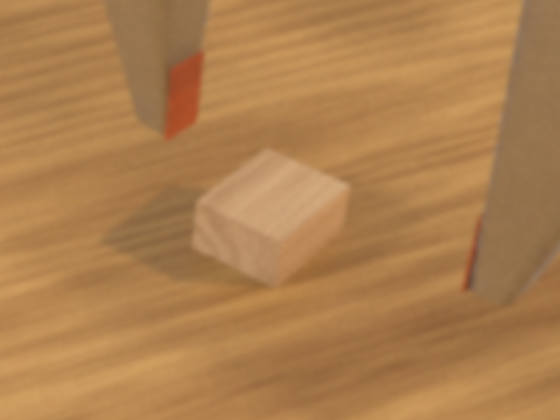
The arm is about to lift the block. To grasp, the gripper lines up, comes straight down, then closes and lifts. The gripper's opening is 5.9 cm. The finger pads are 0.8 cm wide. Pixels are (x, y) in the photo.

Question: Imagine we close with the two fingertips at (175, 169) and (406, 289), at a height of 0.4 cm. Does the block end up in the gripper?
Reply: Yes
